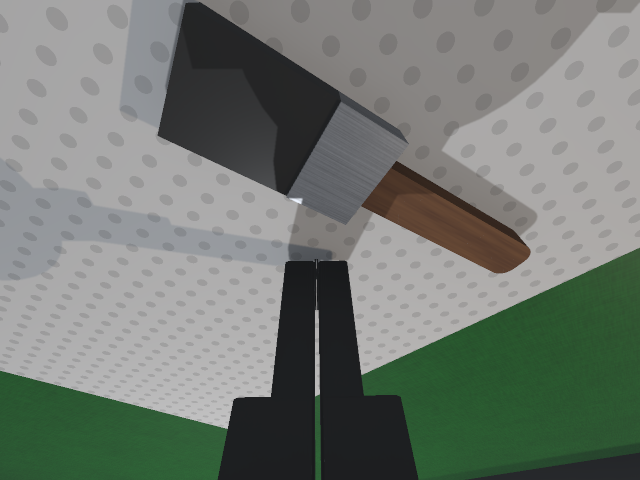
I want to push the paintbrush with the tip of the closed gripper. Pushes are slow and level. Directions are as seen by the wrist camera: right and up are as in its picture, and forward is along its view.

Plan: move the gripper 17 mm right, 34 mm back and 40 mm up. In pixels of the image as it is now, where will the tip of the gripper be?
[362, 166]

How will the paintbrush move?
It slides along with almost no turn.

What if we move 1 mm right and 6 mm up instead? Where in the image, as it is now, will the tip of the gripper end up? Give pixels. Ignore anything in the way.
[318, 253]
